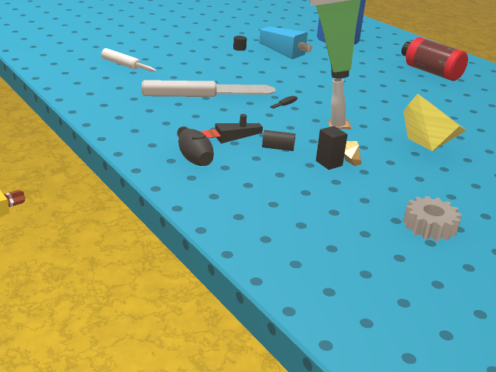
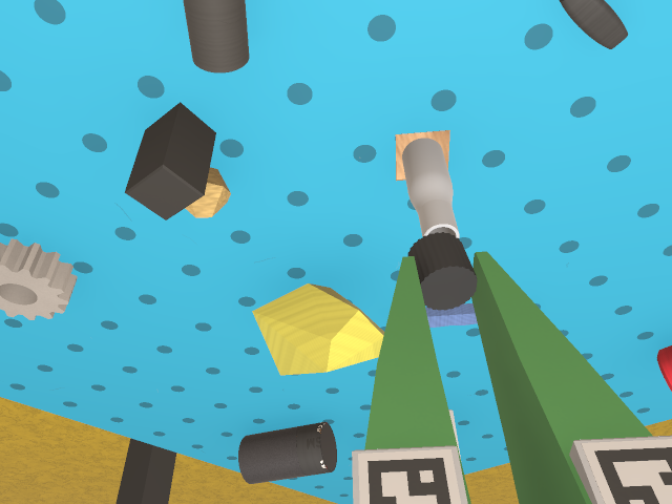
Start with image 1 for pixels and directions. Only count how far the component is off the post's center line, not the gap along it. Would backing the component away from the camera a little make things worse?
No
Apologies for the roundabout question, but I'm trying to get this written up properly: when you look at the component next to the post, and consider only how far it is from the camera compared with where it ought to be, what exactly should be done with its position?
Move it farther from the camera
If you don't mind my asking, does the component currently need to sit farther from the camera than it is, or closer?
farther
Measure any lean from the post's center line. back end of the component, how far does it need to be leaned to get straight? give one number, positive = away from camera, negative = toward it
-5°
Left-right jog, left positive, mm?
2 mm
